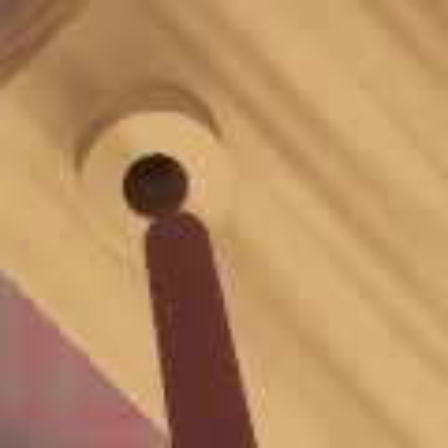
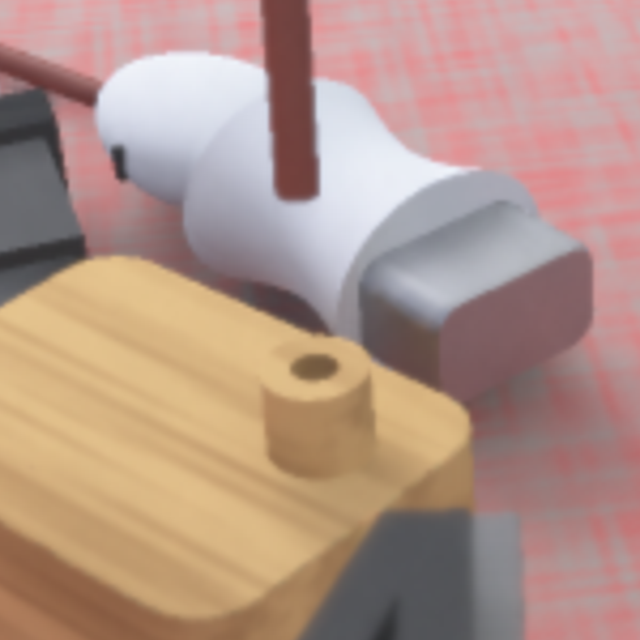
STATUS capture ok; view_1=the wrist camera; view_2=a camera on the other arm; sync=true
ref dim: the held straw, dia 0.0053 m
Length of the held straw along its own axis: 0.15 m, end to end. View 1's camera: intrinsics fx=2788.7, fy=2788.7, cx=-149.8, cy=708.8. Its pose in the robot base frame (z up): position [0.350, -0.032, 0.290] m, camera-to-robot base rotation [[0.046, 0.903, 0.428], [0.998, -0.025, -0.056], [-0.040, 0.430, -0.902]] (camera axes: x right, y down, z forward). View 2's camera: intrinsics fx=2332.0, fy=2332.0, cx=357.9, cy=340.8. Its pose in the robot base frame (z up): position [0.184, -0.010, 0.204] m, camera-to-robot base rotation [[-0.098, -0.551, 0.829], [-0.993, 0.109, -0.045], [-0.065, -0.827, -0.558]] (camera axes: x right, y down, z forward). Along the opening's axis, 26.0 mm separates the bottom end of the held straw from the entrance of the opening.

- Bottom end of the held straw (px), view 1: (176, 243)
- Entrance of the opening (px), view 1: (155, 186)
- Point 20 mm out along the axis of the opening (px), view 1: (169, 249)
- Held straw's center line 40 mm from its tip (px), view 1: (203, 389)
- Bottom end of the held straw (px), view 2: (297, 191)
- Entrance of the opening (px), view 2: (314, 367)
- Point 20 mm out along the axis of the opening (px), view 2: (301, 225)
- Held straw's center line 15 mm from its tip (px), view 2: (289, 75)
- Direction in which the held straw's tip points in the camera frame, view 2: [0.04, 0.81, 0.58]
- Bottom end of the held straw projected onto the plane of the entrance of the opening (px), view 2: (314, 378)
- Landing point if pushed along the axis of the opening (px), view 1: (157, 161)
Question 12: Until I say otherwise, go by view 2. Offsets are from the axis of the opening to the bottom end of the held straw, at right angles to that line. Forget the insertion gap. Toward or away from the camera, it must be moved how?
Away from the camera
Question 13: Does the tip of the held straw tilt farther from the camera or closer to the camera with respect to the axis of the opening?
Farther
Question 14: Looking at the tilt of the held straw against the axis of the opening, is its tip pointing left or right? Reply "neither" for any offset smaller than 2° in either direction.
neither
